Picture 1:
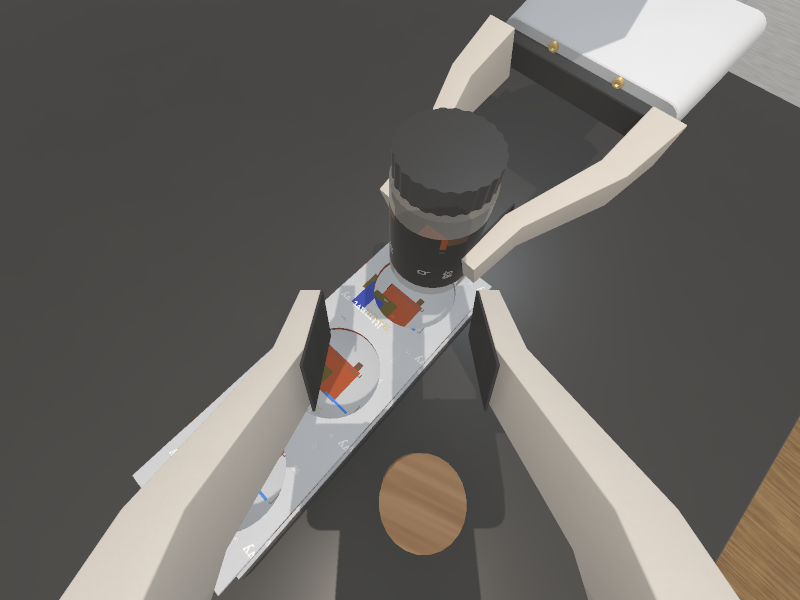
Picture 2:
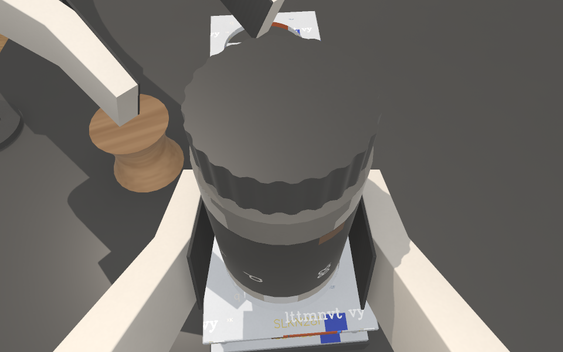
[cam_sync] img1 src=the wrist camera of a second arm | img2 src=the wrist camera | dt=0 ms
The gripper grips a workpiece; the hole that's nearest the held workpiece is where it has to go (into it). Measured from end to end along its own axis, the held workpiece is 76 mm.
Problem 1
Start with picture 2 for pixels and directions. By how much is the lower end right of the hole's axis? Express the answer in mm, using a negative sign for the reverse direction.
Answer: -0.3
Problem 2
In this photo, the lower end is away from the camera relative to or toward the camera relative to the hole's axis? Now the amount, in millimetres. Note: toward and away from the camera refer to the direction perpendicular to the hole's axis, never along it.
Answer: 7.9 mm toward
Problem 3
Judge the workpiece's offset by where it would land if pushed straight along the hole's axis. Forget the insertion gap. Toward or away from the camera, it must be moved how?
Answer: Away from the camera
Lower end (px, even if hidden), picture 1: (428, 260)
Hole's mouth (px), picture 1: (414, 289)
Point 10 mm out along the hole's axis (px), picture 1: (415, 282)
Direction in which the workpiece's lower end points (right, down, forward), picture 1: [-0.02, 0.42, 0.91]
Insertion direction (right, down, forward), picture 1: [-0.02, 0.42, 0.91]
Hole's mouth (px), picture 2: (282, 252)
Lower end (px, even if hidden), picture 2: (281, 245)
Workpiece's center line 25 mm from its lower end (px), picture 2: (281, 214)
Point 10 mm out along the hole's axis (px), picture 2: (282, 243)
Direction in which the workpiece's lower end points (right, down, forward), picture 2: [0.00, 0.54, 0.84]
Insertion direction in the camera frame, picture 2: [0.00, 0.54, 0.84]
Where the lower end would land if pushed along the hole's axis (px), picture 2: (281, 270)
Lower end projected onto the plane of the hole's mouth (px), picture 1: (424, 282)
